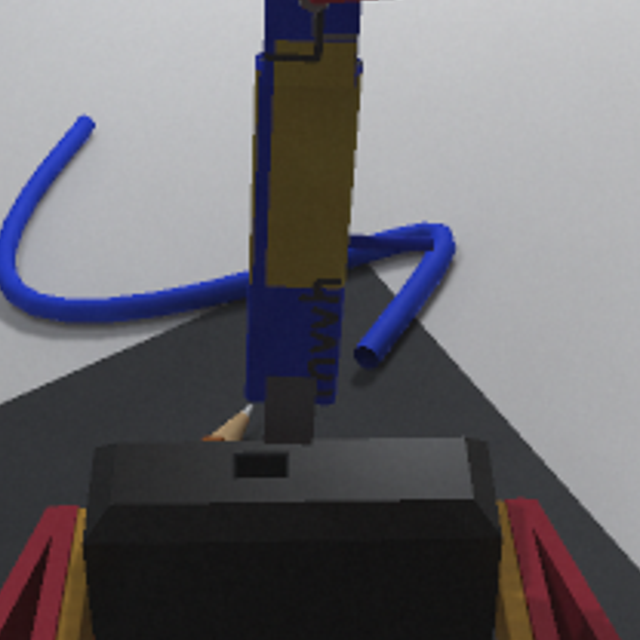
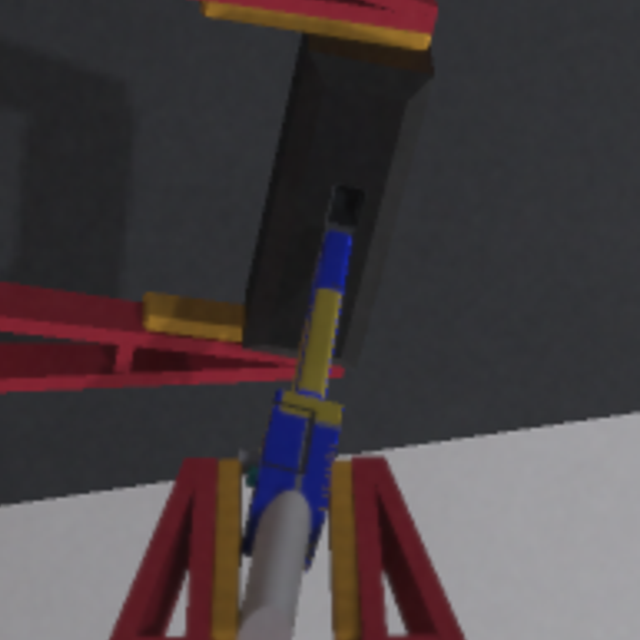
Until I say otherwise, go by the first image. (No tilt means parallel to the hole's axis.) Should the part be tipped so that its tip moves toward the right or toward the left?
Its tip should move toward the right.
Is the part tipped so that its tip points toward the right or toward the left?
Its tip points toward the left.
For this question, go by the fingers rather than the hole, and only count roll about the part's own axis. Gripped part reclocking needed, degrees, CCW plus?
+13.2°
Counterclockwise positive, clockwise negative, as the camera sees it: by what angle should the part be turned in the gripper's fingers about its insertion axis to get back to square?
13.2°
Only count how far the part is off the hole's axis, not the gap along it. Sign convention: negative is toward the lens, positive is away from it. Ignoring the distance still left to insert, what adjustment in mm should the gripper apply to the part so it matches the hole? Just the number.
1
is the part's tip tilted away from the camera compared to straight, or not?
yes
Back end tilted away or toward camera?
toward
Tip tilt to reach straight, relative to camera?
5.0° toward the camera.
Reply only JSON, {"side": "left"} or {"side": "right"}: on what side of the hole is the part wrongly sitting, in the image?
{"side": "right"}
